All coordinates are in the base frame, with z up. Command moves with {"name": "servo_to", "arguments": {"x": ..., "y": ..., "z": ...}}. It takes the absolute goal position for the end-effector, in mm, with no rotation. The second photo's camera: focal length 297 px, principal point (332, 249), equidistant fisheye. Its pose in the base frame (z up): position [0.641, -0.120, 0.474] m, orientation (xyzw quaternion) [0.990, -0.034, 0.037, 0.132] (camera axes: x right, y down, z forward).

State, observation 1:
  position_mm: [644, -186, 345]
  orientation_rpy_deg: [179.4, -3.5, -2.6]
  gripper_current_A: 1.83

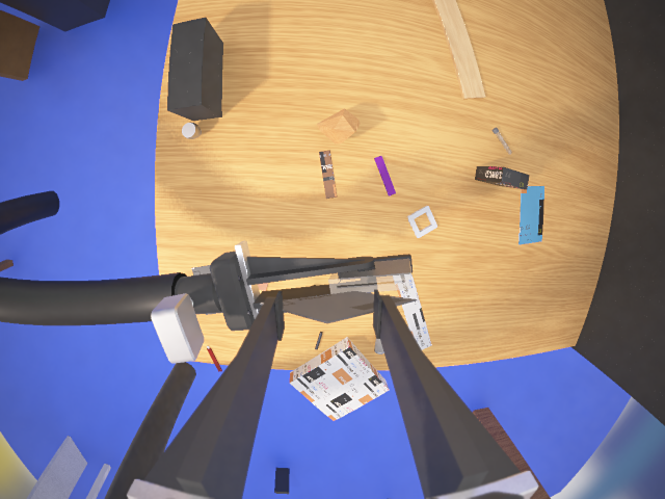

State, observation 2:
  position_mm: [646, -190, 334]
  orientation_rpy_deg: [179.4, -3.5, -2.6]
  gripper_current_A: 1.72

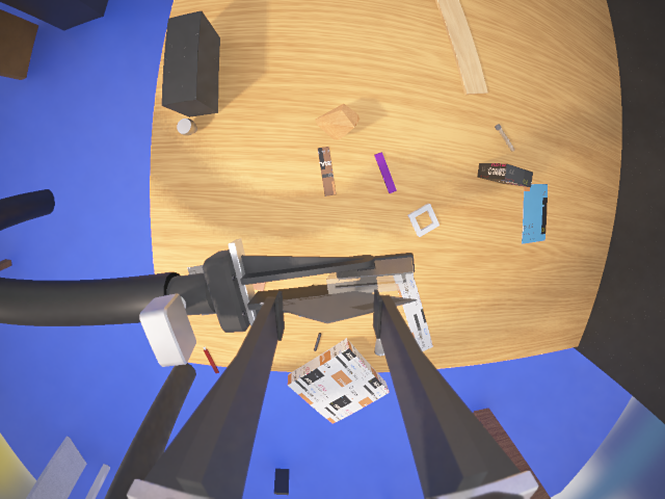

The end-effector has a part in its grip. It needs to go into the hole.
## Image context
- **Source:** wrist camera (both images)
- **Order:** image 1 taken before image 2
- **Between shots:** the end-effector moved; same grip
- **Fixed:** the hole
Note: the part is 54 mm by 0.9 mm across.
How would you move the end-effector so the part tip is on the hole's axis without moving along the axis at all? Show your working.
Now at [646, -190, 334]
Move by [-11, 3, -4]
x: 646 - 11 = 635
y: -190 + 3 = -187
z: 334 - 4 = 330
Final answer: {"name": "servo_to", "arguments": {"x": 635, "y": -187, "z": 330}}
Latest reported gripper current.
1.72 A
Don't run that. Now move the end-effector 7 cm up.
{"name": "servo_to", "arguments": {"x": 646, "y": -190, "z": 404}}
